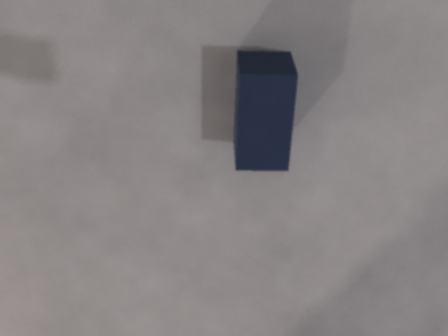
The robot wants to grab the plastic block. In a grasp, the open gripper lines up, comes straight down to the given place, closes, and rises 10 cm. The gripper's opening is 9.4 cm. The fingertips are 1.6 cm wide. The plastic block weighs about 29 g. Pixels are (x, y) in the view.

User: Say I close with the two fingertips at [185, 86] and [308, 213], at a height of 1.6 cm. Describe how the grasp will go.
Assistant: It slips out as the fingers close.
